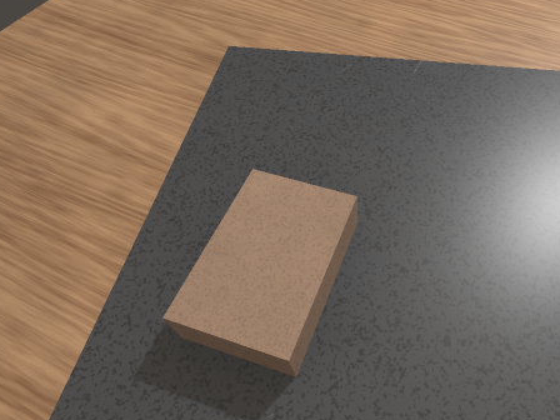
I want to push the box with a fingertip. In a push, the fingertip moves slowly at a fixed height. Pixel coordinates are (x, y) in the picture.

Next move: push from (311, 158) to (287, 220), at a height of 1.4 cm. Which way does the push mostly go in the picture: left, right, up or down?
down

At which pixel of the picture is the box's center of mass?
(272, 263)

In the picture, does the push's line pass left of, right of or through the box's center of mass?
Through it

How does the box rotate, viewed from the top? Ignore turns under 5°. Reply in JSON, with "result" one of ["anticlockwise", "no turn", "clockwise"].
{"result": "no turn"}
